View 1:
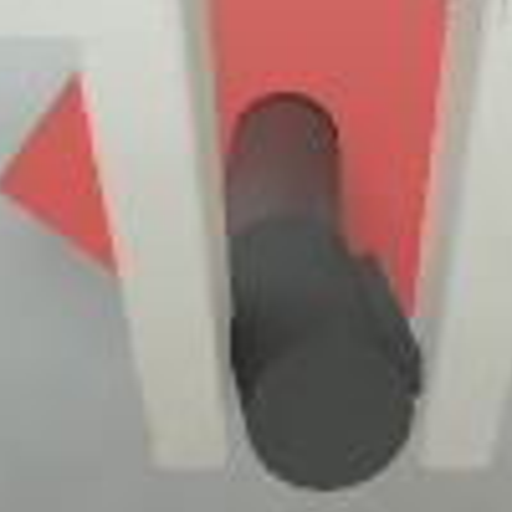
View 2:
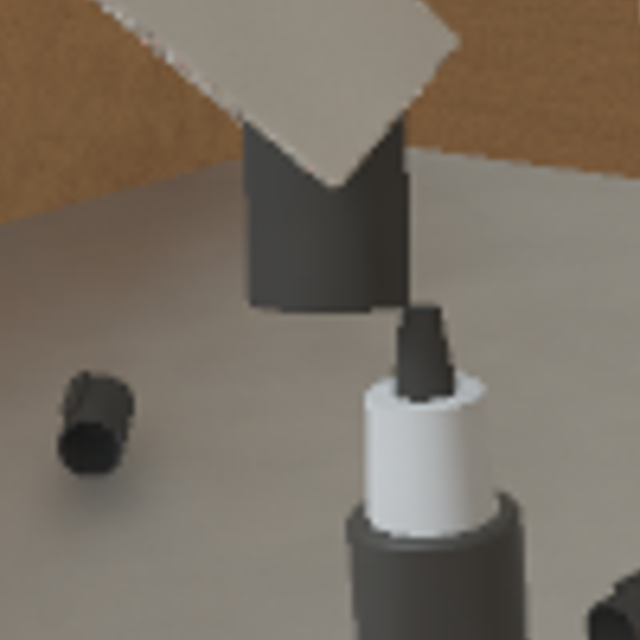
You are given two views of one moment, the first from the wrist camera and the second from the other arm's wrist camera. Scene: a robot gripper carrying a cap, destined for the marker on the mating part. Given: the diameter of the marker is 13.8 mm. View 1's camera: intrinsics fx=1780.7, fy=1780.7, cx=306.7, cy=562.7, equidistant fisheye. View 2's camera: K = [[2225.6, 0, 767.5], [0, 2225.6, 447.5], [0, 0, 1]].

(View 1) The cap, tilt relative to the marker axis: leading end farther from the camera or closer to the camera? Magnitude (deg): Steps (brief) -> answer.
Leading end at [285, 279]
30 mm back along its center line: [322, 392]
If it were straight, that would be at [281, 364]
The difference has a component of 26.8 px farther from the camera
At about 9.59 px/mm, that's 26.8 / 9.59 = 2.8 mm
Its rear end leans asin(2.8 / 30) = 5° that way, so its leading end points closer to the camera
Answer: closer, 5°
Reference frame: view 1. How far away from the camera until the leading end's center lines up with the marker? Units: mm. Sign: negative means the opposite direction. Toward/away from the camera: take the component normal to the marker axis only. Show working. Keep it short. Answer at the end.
View 1: leading end at [285, 279], marker at [272, 351]
View 2: leading end at [329, 303], marker at [419, 308]
Let g be the gap along the axis, d the offset away from view 1's camera, and s the offset to the right in view 1
s ≈ 1.0 mm
In view 1 it looks -8.3 mm out along the axis: 0.32 g + 0.95 d - 0.01 s = -8.3
In view 2 it looks 1.0 mm out along the axis: 0.96 g + 0.07 d + 0.27 s = 1.0
Solving: g = 1.4 mm, d = -9.2 mm
Answer: 9.2
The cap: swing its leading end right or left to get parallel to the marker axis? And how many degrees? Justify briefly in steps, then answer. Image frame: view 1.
Leading end at [285, 279]
30 mm back along its center line: [322, 392]
If it were straight, that would be at [281, 364]
The difference has a component of 42.4 px right
At about 10.18 px/mm, that's 42.4 / 10.18 = 4.2 mm
Its rear end leans asin(4.2 / 30) = 8° that way, so its leading end points left
Answer: right, 8°
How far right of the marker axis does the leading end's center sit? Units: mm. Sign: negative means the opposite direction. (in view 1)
1.0
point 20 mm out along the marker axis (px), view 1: [269, 411]
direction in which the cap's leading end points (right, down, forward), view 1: [-0.13, -0.51, 0.85]
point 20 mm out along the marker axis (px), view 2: [406, 119]
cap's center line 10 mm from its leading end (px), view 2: [327, 206]
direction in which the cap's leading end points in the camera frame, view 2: [-0.02, 0.98, 0.19]
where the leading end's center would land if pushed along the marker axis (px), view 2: [330, 317]
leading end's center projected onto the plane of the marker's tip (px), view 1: [285, 276]
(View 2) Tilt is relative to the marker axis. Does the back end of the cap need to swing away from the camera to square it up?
No
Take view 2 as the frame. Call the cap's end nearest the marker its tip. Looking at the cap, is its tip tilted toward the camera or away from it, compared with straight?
toward
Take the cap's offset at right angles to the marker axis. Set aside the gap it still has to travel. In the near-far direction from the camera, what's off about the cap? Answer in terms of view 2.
It's too near the camera.
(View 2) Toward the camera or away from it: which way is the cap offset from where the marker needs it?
Toward
